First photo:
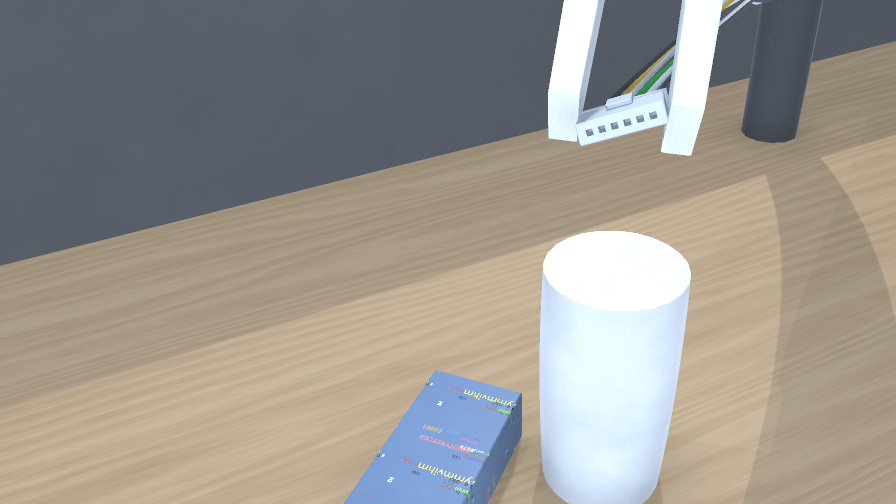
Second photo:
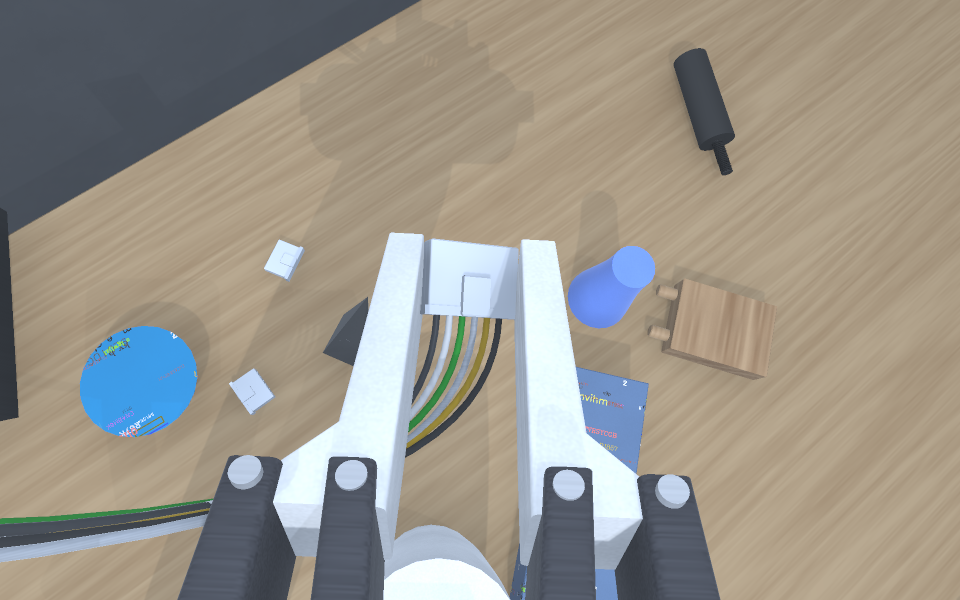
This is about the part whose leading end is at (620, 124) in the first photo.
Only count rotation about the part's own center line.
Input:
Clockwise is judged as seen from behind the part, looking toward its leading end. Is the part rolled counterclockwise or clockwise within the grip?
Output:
clockwise
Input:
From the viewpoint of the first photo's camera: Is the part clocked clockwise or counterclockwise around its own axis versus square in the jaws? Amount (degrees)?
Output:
counterclockwise, 22 deg
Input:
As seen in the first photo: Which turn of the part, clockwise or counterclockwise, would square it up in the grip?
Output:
clockwise
